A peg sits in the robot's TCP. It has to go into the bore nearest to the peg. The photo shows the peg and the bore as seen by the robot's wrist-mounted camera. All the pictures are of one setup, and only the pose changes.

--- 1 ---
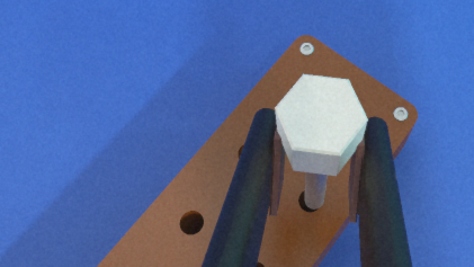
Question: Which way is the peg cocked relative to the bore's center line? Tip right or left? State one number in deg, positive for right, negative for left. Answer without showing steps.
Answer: 0
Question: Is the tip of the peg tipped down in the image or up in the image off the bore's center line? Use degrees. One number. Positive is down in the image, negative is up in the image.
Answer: 0

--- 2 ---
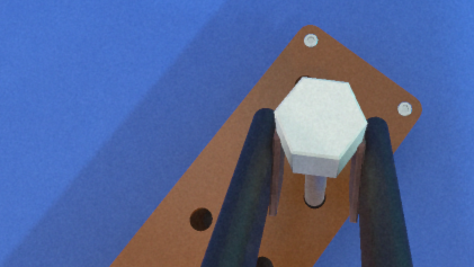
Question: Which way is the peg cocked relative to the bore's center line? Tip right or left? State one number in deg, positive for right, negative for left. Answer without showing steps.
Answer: -1
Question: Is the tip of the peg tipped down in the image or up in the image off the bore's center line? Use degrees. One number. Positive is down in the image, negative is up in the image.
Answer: 9

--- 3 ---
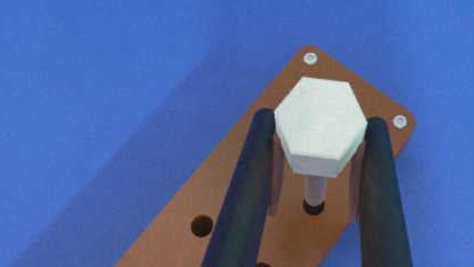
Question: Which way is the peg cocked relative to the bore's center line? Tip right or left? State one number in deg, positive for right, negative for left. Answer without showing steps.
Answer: 0
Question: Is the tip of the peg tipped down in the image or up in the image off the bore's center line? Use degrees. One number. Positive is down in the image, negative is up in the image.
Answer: 0

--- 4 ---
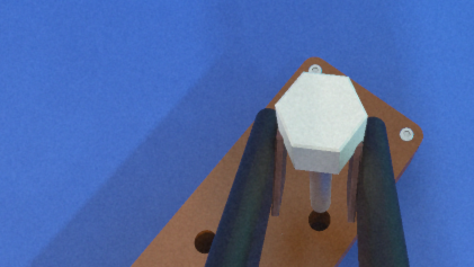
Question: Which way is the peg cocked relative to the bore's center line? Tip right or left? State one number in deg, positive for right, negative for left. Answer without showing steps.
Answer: 1
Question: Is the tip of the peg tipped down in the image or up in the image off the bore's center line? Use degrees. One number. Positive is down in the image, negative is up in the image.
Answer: 2

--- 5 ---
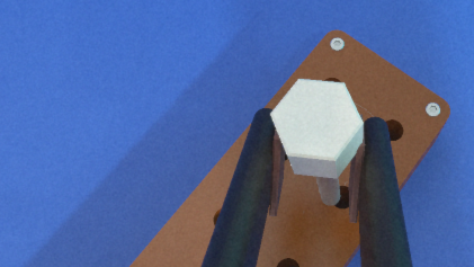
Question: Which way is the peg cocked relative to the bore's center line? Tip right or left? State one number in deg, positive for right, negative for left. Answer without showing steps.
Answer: 2
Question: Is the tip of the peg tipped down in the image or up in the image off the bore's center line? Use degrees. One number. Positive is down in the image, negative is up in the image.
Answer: 0

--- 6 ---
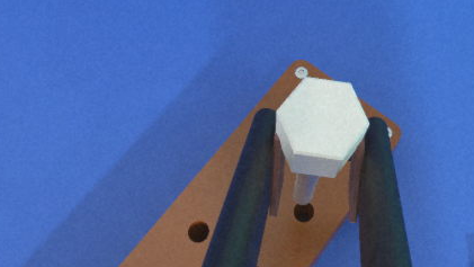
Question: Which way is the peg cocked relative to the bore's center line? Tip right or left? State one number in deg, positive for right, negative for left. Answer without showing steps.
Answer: -3
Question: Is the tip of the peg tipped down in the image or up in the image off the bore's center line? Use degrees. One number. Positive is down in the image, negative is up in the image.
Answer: 0

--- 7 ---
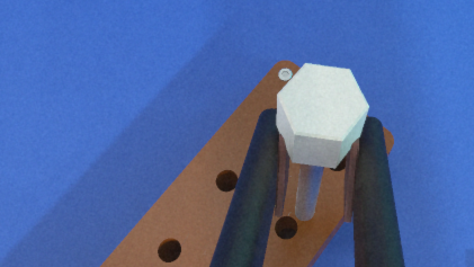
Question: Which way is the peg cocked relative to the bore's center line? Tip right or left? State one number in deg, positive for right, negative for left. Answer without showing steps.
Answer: -3
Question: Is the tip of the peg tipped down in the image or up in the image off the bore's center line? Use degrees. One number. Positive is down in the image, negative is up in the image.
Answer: 6

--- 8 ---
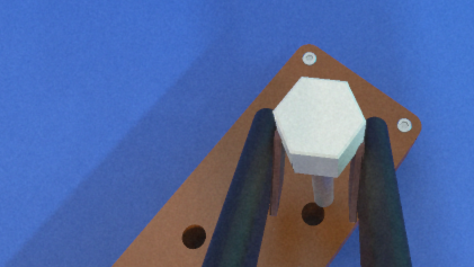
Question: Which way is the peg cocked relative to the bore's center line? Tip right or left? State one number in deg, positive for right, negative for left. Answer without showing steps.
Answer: 2
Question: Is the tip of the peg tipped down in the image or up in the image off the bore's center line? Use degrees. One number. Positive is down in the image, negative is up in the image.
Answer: 0
